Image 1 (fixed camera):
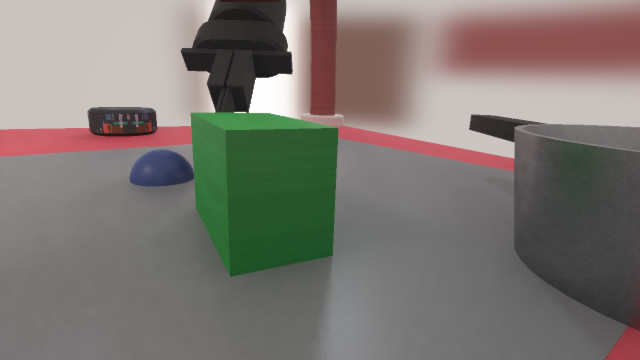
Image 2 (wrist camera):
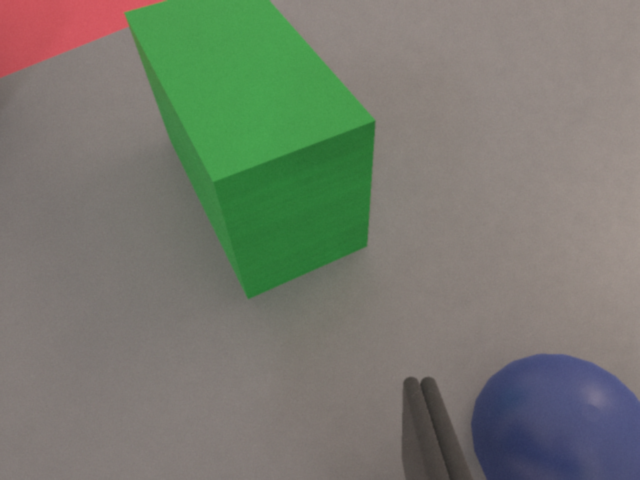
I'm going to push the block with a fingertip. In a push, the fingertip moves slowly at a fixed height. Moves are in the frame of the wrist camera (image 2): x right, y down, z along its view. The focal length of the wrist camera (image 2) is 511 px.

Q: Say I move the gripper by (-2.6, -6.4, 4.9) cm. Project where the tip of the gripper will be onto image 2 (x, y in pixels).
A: (313, 178)

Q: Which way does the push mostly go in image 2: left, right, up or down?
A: up

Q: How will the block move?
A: It slides, and turns counterclockwise by about 15° (seen from above).
